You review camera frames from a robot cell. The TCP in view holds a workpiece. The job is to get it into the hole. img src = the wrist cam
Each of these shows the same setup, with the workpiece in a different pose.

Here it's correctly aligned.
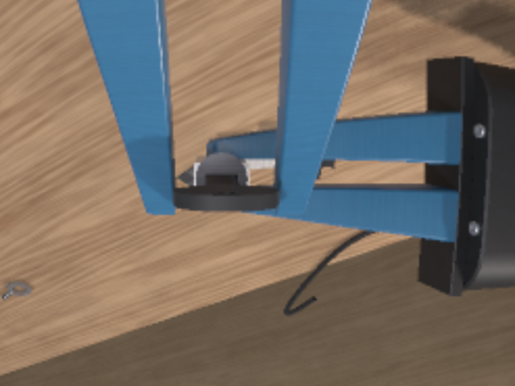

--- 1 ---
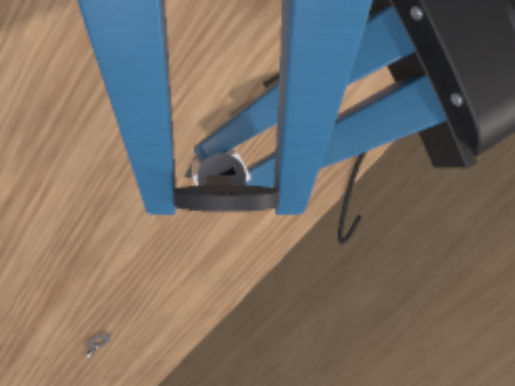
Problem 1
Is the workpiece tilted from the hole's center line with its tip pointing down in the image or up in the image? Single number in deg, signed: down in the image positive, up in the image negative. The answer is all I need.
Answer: 2
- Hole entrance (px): (221, 177)

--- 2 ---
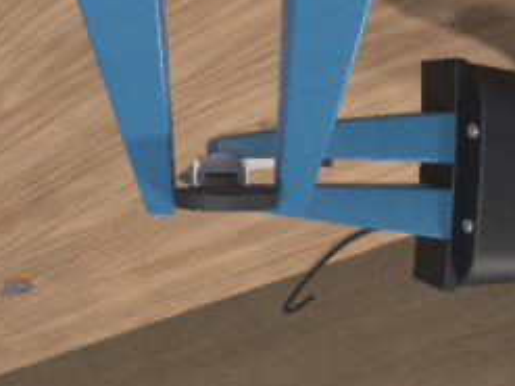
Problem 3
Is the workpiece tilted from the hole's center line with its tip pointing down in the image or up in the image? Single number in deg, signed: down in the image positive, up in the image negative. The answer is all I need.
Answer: 0
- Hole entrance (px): (221, 177)

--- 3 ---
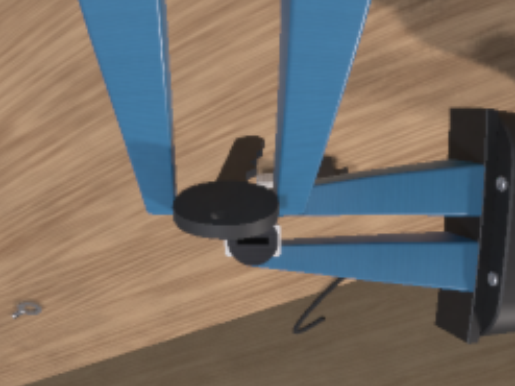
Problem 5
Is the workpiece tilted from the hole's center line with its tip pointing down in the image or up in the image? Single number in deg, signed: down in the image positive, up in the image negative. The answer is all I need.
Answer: -18
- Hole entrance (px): (253, 240)

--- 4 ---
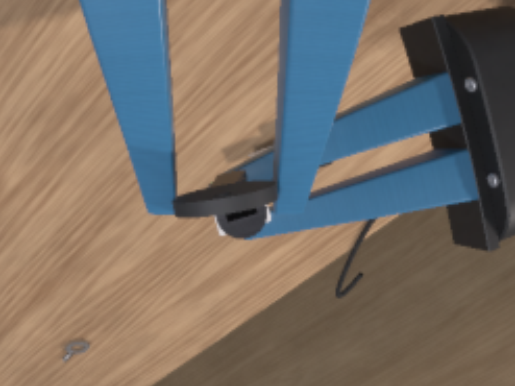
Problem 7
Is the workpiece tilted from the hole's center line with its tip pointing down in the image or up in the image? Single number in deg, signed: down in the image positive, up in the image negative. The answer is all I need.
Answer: -2
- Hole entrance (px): (241, 213)

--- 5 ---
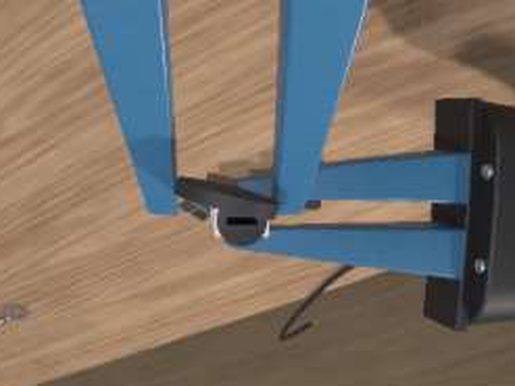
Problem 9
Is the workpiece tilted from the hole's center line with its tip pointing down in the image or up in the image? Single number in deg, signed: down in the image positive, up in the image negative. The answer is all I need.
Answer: -2
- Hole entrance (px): (242, 221)

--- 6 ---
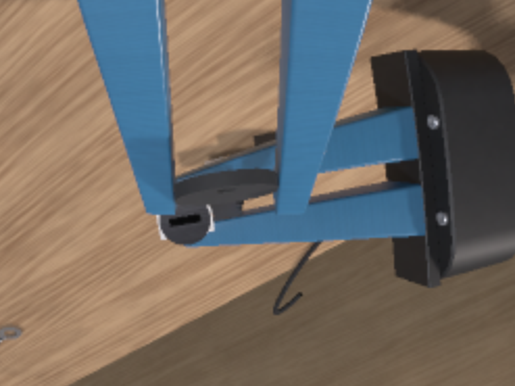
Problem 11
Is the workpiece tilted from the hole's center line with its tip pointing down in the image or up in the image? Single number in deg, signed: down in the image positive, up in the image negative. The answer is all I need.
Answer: 15
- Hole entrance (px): (185, 220)
